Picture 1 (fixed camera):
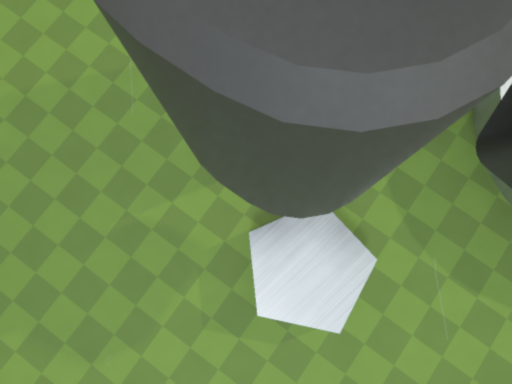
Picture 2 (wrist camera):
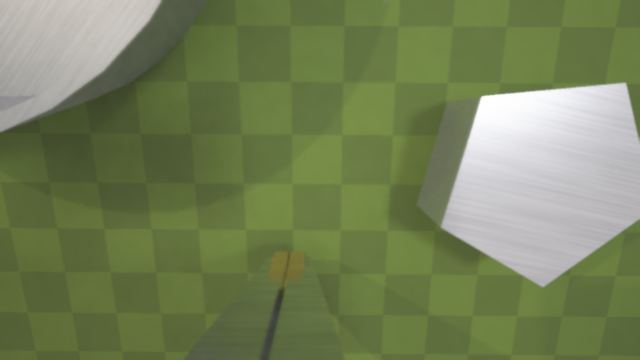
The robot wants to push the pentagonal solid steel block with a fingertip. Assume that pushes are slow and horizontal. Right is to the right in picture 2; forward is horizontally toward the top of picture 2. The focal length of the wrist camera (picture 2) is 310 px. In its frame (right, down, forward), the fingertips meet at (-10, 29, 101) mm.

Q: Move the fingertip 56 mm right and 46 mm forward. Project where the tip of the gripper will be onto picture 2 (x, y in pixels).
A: (477, 126)

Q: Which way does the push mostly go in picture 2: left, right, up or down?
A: right

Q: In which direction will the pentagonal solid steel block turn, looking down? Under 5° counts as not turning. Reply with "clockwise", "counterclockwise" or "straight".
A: clockwise

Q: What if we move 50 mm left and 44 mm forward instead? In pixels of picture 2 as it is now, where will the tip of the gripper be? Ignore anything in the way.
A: (120, 133)

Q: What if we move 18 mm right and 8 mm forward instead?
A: (345, 248)

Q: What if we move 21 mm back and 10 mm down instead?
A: (294, 308)
